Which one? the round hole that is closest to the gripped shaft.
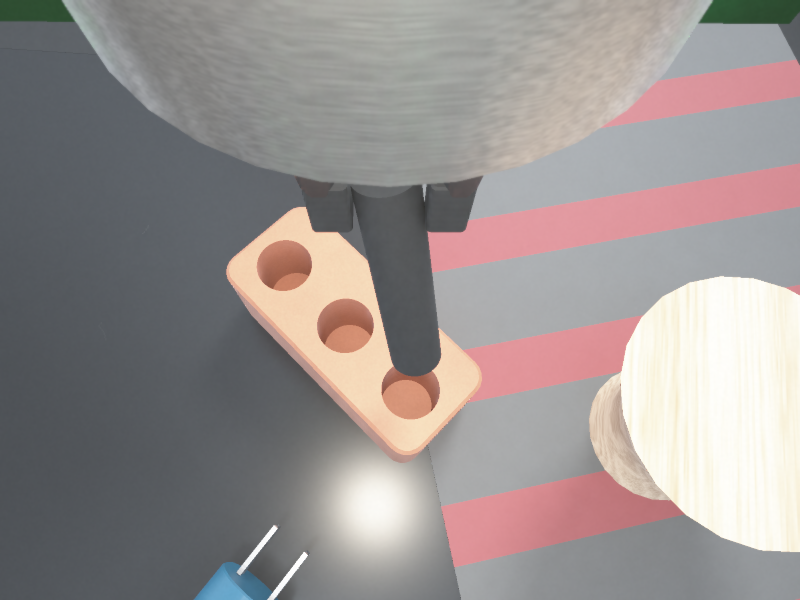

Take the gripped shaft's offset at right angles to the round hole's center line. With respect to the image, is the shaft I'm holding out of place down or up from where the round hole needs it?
up

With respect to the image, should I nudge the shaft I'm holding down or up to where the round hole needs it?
down

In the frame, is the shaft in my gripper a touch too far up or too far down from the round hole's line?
up

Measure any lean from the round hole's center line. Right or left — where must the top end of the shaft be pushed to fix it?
It must be pushed to the right.

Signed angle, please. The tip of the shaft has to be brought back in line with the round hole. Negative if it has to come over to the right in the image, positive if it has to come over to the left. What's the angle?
8.7°

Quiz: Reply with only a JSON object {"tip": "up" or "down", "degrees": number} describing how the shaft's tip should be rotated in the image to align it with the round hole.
{"tip": "up", "degrees": 19.0}

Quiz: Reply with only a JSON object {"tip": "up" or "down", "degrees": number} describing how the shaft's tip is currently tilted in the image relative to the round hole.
{"tip": "down", "degrees": 19.0}

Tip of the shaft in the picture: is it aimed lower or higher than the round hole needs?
lower
